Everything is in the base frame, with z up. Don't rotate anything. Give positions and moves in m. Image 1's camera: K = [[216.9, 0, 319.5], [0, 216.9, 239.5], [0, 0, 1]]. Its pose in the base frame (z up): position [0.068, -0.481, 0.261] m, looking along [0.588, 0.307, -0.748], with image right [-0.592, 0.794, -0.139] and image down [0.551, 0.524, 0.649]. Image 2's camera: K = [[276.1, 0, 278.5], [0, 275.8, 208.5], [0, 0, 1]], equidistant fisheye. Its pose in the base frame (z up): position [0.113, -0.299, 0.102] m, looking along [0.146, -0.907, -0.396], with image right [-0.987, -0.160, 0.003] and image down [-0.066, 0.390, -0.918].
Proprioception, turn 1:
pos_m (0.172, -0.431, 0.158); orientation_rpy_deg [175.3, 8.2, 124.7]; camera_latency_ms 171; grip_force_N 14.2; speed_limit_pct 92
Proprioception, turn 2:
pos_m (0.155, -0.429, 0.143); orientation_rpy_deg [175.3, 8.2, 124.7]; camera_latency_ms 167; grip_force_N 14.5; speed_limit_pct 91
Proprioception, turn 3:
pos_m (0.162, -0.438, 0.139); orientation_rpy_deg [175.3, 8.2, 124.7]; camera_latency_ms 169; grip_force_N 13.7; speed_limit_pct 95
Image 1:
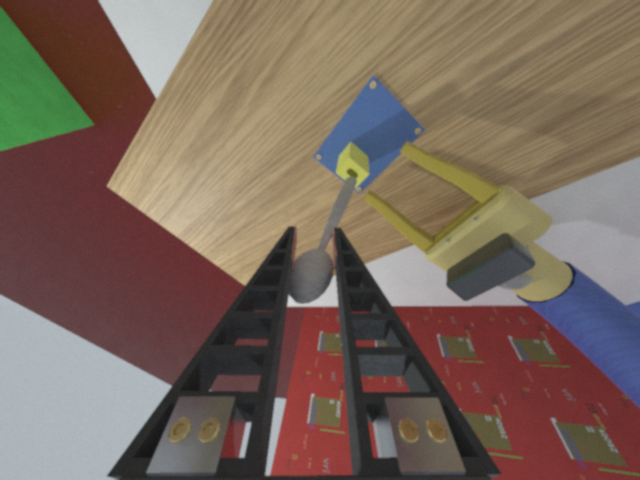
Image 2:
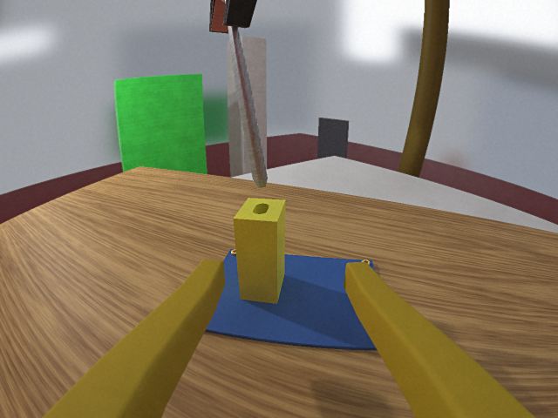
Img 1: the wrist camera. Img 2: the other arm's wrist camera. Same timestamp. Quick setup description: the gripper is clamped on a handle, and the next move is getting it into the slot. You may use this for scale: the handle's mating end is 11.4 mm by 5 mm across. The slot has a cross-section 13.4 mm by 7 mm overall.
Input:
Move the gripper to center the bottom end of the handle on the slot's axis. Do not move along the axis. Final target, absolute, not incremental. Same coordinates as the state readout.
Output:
(0.162, -0.438, 0.139)
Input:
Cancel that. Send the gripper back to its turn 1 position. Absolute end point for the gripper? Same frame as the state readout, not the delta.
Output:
(0.172, -0.431, 0.158)
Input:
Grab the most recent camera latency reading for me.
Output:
169 ms
